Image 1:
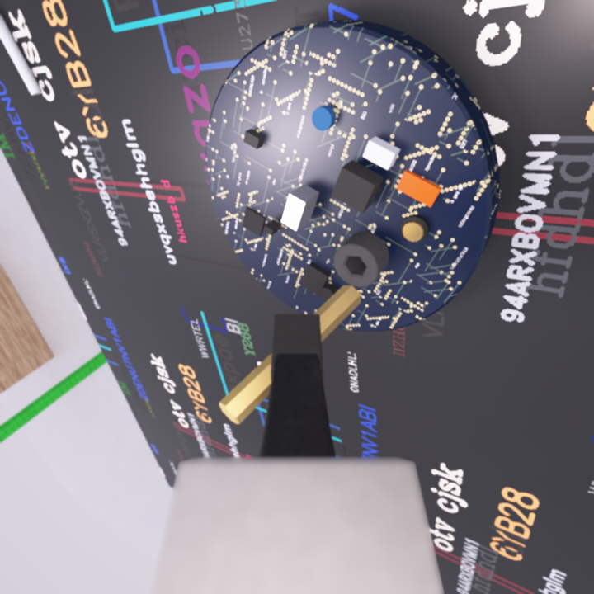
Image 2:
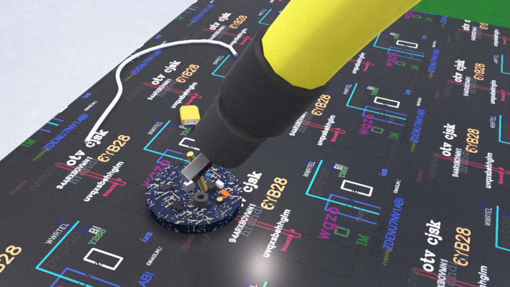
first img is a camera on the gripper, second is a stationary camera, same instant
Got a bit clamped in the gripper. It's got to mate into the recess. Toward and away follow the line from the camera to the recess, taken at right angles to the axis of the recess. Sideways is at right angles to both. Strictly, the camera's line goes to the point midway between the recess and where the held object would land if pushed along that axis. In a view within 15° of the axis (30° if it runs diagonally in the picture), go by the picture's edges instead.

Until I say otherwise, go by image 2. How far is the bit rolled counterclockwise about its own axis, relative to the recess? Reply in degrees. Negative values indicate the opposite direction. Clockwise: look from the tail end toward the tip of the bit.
15
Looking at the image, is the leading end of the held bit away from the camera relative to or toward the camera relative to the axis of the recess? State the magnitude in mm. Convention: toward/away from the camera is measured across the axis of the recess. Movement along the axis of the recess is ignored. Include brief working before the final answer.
Image 2: tip at (204, 189), recess at (200, 196)
Image 1: tip at (352, 293), recess at (354, 266)
Let g be the gap along the axis, d the offset away from image 2's camera, and s the offset to the right in image 2
s ≈ 3.6 mm
In image 2 it looks 6.5 mm out along the axis: 0.75 g + 0.66 d = 6.5
In image 1 it looks 6.0 mm out along the axis: 0.63 g - 0.36 d - 0.69 s = 6.0
Solving: g = 11.6 mm, d = -3.3 mm
Final answer: Toward, 3.3 mm
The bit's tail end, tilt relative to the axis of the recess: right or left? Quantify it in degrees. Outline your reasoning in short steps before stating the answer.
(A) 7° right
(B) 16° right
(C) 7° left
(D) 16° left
Tip at (204, 189)
30 mm back along its center line: (195, 167)
If it were straight, that would be at (204, 165)
The difference has a component of 9.1 px left
At about 1.07 px/mm, that's 9.1 / 1.07 = 8.5 mm
Its tail end leans asin(8.5 / 30) = 16° that way, so its tip points right
Final answer: D
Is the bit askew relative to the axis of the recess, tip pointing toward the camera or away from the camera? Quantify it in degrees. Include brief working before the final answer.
Tip at (204, 189)
30 mm back along its center line: (195, 167)
If it were straight, that would be at (204, 165)
The difference has a component of 1.1 px toward the camera
At about 0.66 px/mm, that's 1.1 / 0.66 = 1.7 mm
Its tail end leans asin(1.7 / 30) = 3° that way, so its tip points away from the camera
Final answer: Away, 3°
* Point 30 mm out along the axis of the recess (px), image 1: (306, 321)
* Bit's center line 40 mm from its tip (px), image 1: (252, 390)
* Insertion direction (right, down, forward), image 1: [0.51, -0.52, 0.68]
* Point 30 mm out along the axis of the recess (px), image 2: (200, 172)
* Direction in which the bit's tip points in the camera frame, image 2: [0.23, 0.74, 0.63]
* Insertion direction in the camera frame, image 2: [-0.05, 0.81, 0.59]
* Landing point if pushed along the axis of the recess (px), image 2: (204, 198)
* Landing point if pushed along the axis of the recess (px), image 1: (369, 273)
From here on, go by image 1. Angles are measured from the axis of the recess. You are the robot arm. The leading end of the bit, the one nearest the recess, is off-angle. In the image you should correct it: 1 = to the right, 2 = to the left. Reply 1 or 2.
2
